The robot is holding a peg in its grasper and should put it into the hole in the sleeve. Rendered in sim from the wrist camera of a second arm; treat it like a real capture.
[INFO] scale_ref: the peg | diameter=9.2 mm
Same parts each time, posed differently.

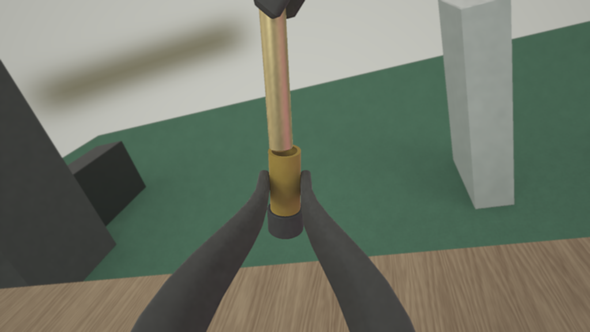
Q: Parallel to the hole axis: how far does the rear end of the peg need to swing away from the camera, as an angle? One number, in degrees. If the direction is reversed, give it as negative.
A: -6
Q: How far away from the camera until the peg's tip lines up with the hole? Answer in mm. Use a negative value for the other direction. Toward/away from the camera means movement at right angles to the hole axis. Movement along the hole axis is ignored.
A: 2.4
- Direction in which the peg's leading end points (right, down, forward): [0.05, 0.92, 0.38]

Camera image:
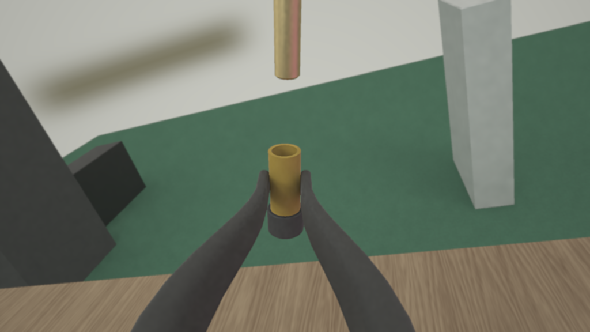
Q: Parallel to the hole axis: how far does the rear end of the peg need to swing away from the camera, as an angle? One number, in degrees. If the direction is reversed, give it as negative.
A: 2
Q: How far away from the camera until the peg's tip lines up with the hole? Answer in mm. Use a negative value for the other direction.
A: 0.6
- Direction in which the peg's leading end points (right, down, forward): [-0.01, 0.86, 0.50]

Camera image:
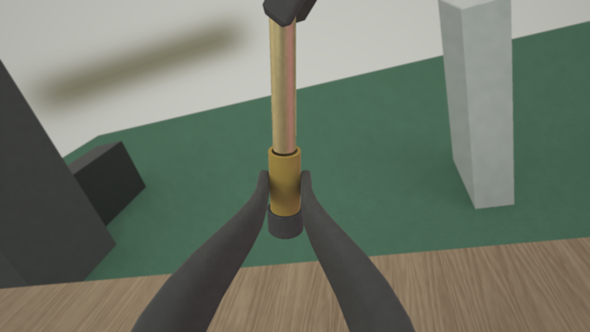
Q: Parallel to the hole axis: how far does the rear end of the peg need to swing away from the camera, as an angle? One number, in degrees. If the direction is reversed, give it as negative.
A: 0
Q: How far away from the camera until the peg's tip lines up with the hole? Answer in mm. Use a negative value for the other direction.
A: 0.0
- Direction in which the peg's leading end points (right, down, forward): [0.00, 0.88, 0.48]

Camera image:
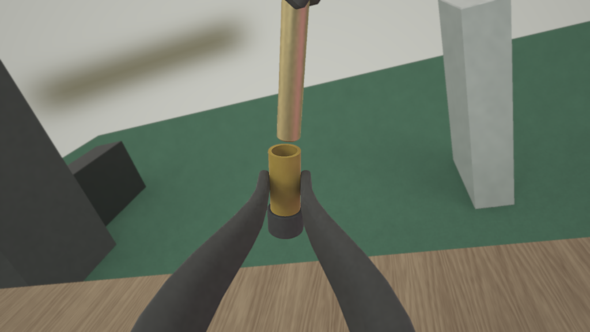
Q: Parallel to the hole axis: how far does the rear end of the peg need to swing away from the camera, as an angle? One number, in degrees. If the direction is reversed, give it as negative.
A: 1
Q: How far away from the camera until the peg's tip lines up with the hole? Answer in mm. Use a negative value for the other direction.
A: 0.6
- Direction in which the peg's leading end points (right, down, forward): [-0.06, 0.87, 0.50]

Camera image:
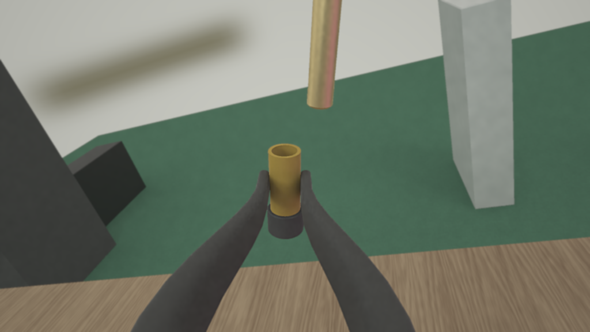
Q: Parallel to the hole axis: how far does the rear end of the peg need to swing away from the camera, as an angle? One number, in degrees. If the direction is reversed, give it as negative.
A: 0
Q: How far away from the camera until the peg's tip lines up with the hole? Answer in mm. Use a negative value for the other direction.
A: 5.3
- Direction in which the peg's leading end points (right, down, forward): [-0.04, 0.88, 0.48]

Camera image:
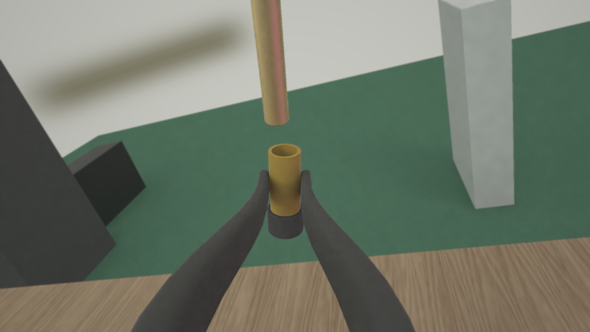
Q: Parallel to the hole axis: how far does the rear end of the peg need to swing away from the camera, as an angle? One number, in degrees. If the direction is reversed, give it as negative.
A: 9
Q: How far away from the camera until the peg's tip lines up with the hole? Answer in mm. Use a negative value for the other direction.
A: 2.2
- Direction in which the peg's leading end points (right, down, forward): [0.05, 0.79, 0.61]

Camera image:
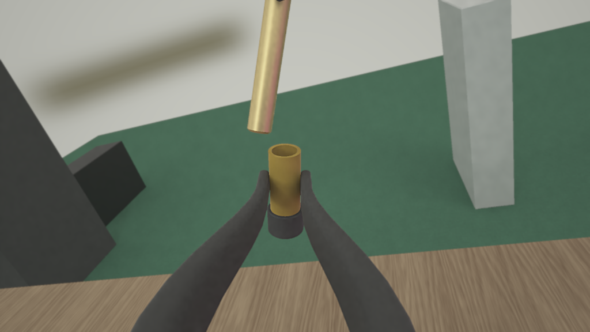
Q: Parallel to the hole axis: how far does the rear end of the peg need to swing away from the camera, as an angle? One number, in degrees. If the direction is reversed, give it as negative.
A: -16
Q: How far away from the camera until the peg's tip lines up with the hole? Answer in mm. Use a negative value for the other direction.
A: 2.7
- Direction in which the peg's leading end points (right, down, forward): [-0.16, 0.96, 0.21]

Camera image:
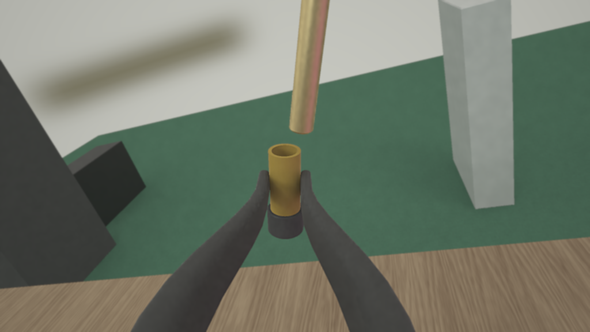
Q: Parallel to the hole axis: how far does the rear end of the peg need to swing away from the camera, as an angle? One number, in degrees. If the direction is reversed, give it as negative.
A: 0
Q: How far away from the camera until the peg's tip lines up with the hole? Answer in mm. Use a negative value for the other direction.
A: 2.6
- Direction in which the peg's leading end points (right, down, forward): [-0.10, 0.87, 0.48]
